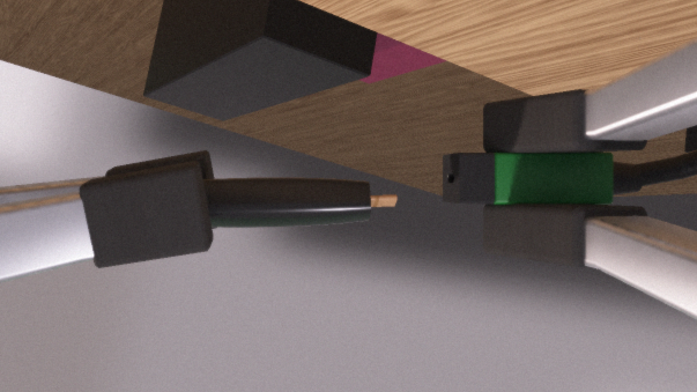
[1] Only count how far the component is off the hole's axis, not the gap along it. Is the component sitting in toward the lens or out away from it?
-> in

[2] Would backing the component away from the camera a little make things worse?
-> No

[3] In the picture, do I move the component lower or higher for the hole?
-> Move it higher in the picture.

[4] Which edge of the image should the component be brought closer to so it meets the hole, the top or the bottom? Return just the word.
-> top
